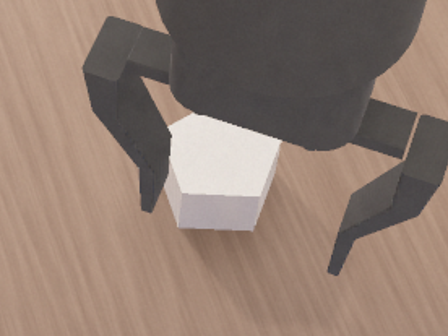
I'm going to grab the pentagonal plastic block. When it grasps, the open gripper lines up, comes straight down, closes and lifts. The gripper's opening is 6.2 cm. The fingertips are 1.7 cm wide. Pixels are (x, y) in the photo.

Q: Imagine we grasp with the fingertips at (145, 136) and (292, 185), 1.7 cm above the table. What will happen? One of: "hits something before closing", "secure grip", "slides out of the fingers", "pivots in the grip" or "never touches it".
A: secure grip
